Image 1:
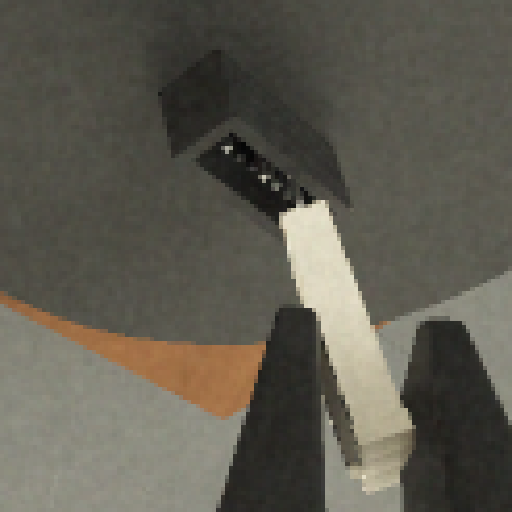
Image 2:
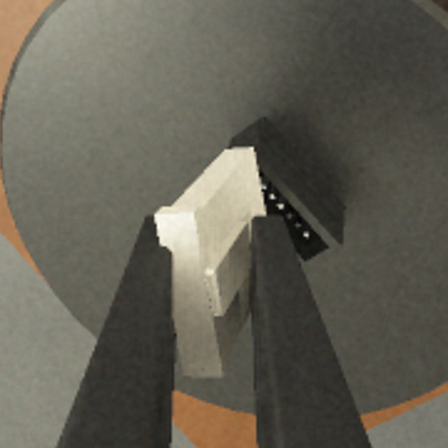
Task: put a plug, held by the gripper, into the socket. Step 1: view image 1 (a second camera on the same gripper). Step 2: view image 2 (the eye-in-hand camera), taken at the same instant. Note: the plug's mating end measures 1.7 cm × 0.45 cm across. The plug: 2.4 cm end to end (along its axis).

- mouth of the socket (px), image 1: [267, 188]
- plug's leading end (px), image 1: [308, 243]
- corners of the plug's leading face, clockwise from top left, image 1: [278, 212], [323, 197], [334, 269], [295, 282]
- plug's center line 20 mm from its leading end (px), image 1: [374, 423]
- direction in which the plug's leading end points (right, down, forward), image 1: [-0.29, -0.88, 0.39]
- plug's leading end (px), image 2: [250, 205]
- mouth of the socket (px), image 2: [279, 212]
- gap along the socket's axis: 4 mm
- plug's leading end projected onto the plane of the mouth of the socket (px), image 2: [255, 187]
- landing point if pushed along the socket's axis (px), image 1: [300, 212]
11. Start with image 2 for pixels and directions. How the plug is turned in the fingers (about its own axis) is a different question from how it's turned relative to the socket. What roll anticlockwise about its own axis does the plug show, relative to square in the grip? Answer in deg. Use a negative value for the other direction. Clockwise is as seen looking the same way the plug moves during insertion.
11
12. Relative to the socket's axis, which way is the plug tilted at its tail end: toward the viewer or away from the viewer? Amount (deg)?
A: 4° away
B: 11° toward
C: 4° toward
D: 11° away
B
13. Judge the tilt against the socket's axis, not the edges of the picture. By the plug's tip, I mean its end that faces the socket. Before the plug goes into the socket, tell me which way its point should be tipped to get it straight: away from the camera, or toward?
Toward
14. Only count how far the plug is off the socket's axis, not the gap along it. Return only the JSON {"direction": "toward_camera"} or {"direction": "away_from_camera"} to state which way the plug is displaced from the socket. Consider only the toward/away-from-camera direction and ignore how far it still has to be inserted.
{"direction": "toward_camera"}
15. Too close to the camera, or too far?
Too close.
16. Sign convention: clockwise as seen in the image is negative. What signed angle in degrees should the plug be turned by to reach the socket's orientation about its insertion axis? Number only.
28
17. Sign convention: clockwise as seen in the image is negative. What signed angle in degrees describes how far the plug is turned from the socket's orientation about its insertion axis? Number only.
-28
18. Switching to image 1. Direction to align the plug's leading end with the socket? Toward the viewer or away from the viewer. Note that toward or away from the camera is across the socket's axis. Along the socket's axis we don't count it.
toward
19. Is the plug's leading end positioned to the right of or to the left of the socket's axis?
right
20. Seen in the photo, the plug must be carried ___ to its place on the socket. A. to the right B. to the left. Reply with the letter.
B
